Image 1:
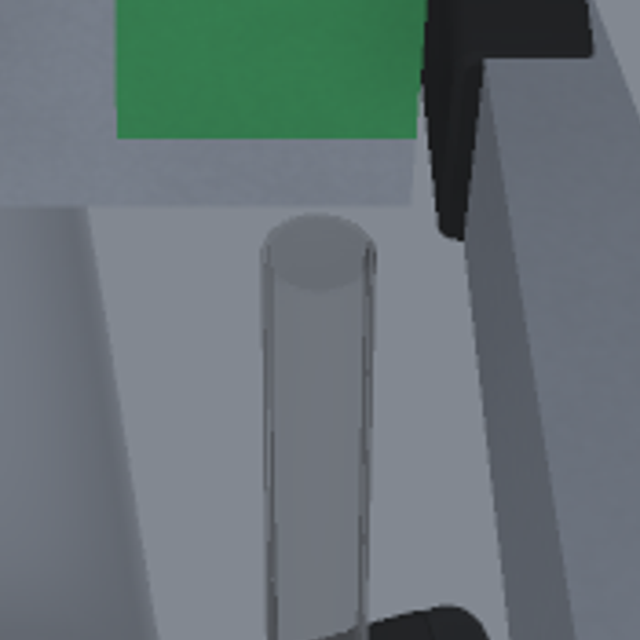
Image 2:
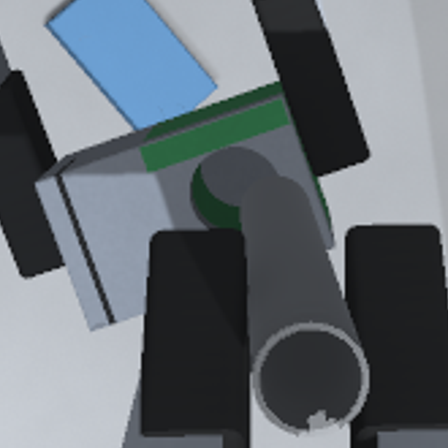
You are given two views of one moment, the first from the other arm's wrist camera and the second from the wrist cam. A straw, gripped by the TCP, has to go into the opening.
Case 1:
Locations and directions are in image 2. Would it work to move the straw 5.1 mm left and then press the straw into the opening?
Not yet. Swing the straw's tail end 2° left, pivoting on its leading end. Then make that move, and push it straight in.
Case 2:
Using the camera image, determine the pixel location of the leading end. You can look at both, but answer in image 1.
(318, 253)
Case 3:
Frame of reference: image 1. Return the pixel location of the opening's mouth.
(258, 112)
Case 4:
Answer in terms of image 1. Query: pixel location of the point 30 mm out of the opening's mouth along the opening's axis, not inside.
(249, 417)
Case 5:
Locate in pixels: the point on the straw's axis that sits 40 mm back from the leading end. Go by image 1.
(316, 607)
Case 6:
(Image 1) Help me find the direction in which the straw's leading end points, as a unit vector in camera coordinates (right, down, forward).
[-0.03, -0.82, -0.57]
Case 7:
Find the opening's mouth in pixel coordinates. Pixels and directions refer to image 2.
(235, 192)
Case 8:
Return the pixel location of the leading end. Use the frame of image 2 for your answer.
(275, 210)
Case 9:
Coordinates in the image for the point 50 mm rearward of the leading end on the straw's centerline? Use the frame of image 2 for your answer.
(291, 286)
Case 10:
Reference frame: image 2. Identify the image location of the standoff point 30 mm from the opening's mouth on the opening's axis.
(228, 227)
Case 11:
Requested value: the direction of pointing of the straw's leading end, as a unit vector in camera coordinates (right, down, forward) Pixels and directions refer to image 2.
[-0.04, -0.16, 0.99]
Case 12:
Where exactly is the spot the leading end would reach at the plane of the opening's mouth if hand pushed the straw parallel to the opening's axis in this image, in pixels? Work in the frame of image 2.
(276, 194)
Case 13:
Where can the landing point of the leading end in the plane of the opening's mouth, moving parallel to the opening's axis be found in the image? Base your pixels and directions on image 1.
(326, 94)
